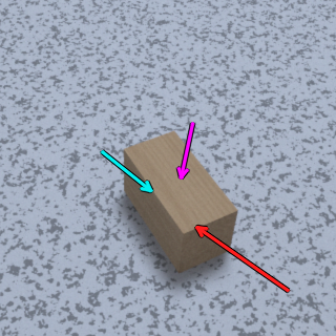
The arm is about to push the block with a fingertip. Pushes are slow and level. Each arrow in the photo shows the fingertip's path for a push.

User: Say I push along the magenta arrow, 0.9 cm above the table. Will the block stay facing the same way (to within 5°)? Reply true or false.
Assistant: false
